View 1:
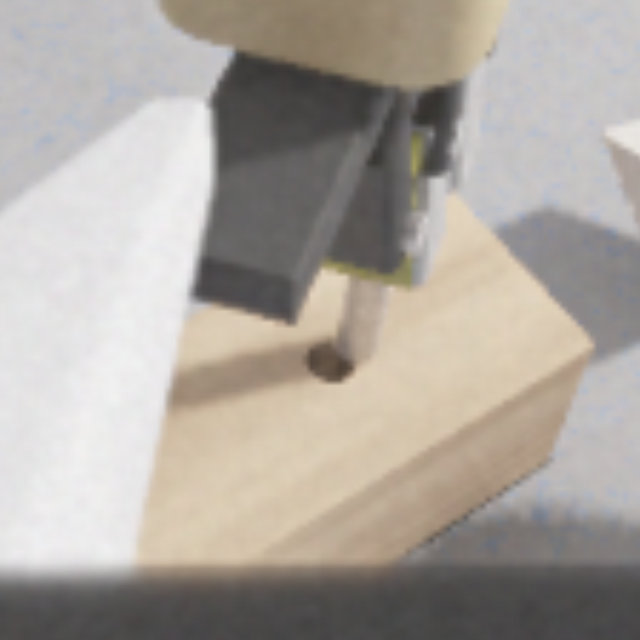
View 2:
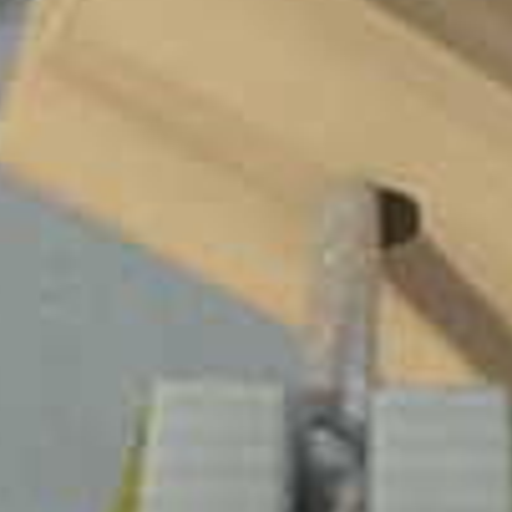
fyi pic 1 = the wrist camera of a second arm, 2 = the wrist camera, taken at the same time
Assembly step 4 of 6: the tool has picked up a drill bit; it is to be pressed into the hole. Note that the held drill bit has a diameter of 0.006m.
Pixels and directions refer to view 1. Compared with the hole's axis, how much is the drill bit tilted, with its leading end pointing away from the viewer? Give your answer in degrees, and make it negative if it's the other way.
-1
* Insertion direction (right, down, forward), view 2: [0.06, -0.60, 0.80]
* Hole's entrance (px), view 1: [331, 361]
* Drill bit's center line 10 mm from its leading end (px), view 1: [366, 299]
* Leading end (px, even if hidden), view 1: [356, 346]
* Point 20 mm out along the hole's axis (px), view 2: [385, 371]
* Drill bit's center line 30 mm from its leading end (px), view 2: [334, 451]
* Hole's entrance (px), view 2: [384, 218]
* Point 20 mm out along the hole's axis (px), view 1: [355, 268]
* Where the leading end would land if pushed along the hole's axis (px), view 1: [355, 348]
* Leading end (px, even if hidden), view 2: [346, 198]
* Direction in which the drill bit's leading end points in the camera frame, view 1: [-0.17, 0.75, 0.64]
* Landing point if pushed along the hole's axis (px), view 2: [346, 197]
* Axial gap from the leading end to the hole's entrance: 0.3 mm
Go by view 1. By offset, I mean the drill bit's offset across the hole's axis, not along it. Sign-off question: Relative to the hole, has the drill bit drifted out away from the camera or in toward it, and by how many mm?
Out away from the camera, 3.1 mm
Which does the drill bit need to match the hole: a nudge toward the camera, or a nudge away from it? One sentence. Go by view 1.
It needs a nudge toward the camera.
